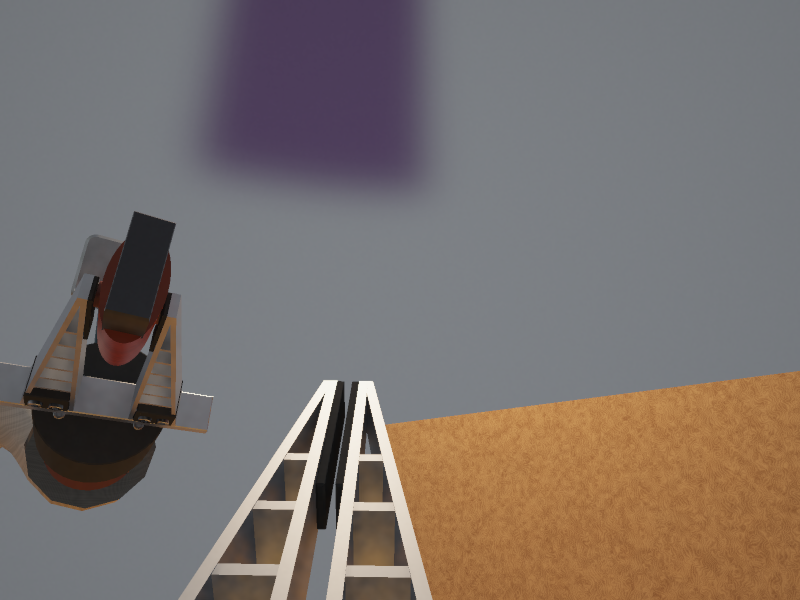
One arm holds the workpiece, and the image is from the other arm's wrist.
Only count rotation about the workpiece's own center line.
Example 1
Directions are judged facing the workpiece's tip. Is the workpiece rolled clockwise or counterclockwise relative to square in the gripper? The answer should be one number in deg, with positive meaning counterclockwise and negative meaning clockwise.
-2

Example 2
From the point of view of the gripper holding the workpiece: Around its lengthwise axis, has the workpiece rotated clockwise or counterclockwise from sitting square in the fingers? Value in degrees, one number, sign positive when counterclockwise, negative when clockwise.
2
